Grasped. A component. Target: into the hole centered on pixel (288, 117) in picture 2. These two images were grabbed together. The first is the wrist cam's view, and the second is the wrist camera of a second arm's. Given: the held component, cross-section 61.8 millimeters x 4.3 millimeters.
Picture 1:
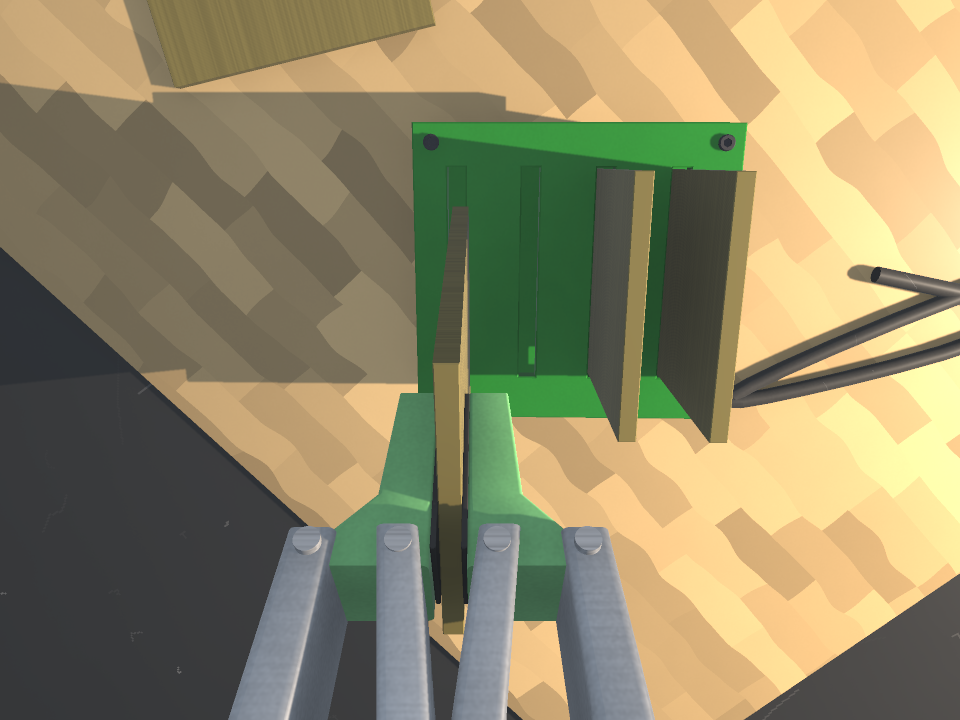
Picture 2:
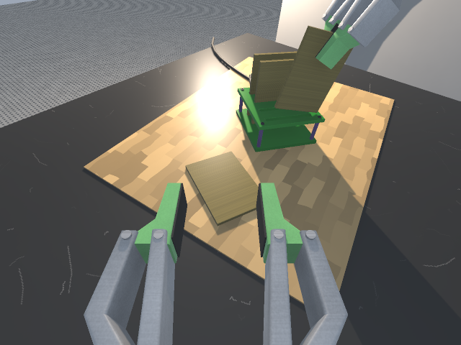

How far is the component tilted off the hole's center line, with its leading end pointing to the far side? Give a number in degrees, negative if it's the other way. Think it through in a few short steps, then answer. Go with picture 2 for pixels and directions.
If it were straight, the component would be seen about 60° from end-on
It's seen about 68° from end-on
Its rear end leans 68 - 60 = 8° to the far side, so its leading end points to the near side
=> -8
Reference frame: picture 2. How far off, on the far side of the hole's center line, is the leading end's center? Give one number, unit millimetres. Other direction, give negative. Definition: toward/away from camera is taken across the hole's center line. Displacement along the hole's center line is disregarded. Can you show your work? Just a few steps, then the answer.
Leading end at (296, 109), hole at (288, 117)
Gap along the axis ≈ 8.4 mm
Pushed straight in, it lands at (294, 115)
Its miss has a component of 2.8 px to the far side
Scale that way ≈ 0.44 px/mm
Offset = 2.8 / 0.44 = 6.4 mm
=> 6.4
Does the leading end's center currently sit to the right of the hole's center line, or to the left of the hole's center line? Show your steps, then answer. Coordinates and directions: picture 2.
Leading end at (296, 109), hole at (288, 117)
Gap along the axis ≈ 8.4 mm
Pushed straight in, it lands at (294, 115)
Its miss has a component of 5.1 px right
Scale that way ≈ 0.8 px/mm
Offset = 5.1 / 0.8 = 6.4 mm
=> Right
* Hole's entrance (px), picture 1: (457, 276)
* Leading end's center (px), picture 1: (462, 310)
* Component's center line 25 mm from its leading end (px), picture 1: (459, 350)
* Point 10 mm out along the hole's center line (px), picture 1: (455, 281)
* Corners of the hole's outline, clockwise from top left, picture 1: (447, 167), (465, 167), (466, 376), (449, 376)
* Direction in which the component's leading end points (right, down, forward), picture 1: [0.00, -0.48, 0.88]
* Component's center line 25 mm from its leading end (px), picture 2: (305, 91)
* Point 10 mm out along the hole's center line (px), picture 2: (290, 110)
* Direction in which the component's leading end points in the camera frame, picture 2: [-0.25, 0.71, 0.65]
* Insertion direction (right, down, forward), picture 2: [-0.05, 0.68, 0.73]
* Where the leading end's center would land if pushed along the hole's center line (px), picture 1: (463, 305)
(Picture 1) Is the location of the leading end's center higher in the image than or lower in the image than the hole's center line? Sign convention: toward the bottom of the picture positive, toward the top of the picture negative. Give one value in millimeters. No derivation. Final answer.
8.9
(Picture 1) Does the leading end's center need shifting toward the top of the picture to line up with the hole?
Yes
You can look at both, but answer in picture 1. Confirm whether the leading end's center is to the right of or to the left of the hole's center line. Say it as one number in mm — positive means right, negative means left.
1.9
